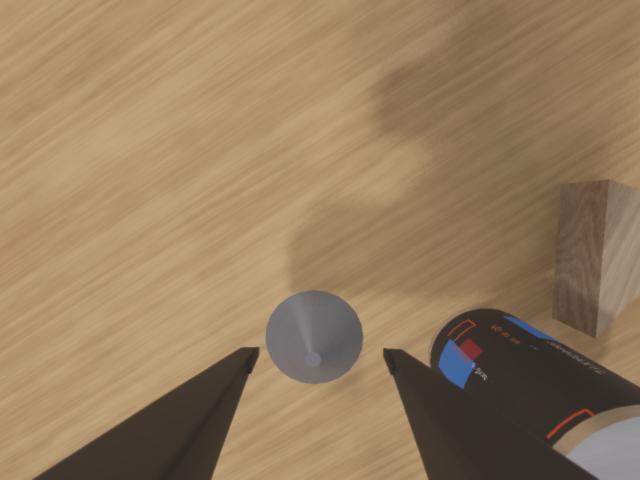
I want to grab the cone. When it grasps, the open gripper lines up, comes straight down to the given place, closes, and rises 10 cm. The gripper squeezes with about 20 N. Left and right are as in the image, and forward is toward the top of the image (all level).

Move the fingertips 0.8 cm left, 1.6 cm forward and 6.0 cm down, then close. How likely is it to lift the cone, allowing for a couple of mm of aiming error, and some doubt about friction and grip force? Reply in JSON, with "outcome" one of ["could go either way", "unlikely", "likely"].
{"outcome": "unlikely"}

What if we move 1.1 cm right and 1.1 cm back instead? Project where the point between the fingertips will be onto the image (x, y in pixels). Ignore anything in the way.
[343, 373]

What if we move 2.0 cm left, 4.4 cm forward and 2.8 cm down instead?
[285, 253]

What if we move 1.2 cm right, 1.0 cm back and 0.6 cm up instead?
[345, 378]

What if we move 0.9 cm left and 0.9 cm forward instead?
[302, 333]
